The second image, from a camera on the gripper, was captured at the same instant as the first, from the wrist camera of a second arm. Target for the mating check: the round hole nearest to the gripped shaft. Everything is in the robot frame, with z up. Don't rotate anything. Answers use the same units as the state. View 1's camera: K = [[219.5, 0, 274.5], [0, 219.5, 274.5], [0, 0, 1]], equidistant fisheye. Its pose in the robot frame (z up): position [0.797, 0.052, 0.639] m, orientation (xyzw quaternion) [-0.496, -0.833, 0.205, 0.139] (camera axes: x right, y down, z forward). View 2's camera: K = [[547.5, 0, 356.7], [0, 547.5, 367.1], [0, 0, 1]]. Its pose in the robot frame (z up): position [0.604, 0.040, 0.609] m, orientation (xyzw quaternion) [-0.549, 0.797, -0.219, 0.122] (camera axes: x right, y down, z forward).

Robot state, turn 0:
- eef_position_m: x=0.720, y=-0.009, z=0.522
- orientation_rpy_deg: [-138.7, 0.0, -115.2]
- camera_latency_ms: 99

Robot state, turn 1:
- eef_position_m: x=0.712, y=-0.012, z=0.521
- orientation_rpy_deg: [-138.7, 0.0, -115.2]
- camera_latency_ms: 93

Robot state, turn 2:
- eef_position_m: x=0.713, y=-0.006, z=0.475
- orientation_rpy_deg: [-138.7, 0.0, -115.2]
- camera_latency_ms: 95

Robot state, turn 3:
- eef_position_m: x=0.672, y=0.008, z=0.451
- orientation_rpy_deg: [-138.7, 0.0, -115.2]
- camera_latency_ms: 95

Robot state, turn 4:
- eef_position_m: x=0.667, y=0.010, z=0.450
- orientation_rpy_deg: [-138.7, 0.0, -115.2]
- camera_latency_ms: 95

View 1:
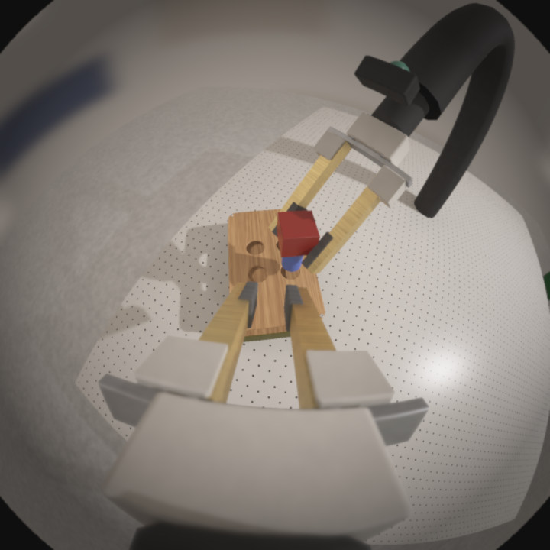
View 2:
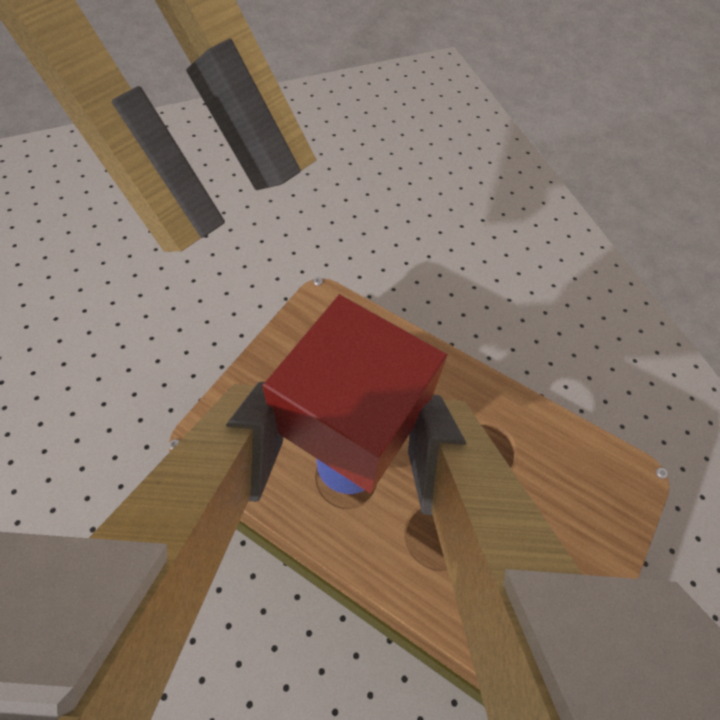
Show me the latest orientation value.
[-138.7, 0.0, -115.2]
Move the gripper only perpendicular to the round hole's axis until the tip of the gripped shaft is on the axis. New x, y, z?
x=0.667, y=0.010, z=0.450
